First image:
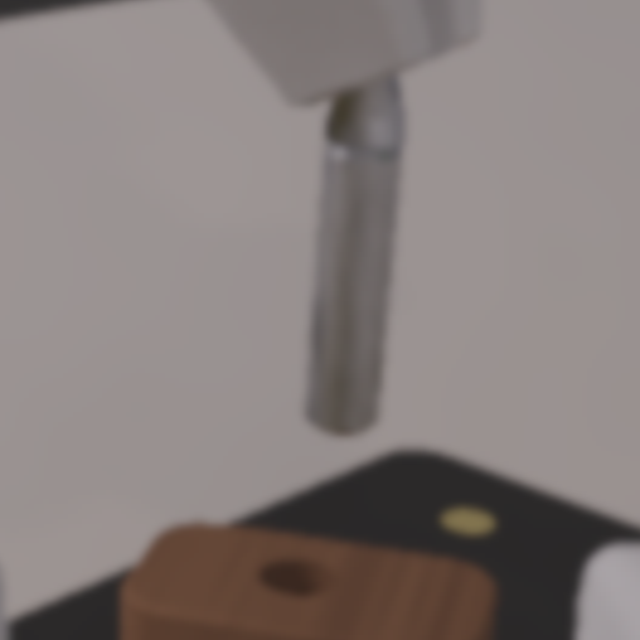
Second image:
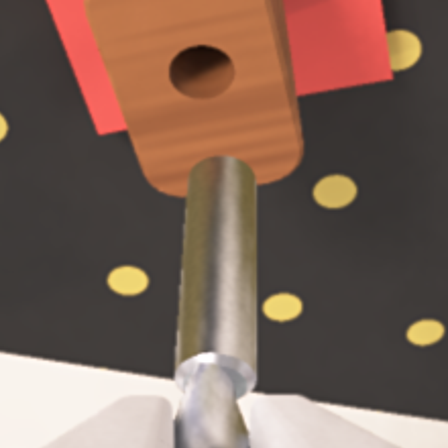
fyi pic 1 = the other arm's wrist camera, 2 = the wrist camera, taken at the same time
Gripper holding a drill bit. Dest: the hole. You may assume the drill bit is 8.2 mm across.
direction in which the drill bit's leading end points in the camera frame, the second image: [0.06, -0.76, 0.64]
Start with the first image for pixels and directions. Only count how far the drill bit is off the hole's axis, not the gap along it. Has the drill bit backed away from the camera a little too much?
Yes
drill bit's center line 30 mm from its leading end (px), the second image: (215, 375)
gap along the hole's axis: 18 mm
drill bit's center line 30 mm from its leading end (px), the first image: (362, 154)
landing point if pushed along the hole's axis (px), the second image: (218, 89)
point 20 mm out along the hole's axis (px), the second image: (203, 168)
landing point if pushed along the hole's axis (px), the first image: (328, 575)
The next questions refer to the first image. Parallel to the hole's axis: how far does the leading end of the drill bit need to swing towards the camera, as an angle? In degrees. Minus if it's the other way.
+3
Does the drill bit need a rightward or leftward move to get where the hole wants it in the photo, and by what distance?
Leftward, 3 mm
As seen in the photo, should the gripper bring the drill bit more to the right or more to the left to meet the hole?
It should bring it more to the left.
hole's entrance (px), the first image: (297, 577)
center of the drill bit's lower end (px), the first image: (340, 422)
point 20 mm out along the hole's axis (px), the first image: (309, 409)
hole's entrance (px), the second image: (201, 72)
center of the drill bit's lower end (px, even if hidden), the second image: (222, 177)
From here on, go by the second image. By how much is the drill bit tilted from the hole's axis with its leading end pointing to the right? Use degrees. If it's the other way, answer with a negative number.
+2
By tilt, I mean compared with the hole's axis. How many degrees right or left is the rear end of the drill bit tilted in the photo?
2° left.
